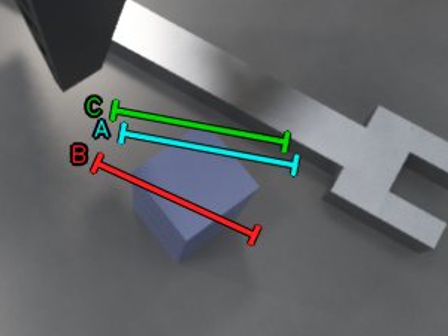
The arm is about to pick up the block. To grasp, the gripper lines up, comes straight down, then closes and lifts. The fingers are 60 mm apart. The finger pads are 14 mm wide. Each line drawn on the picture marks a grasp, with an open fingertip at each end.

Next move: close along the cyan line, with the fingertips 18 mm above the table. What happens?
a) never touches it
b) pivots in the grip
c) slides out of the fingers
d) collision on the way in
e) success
c
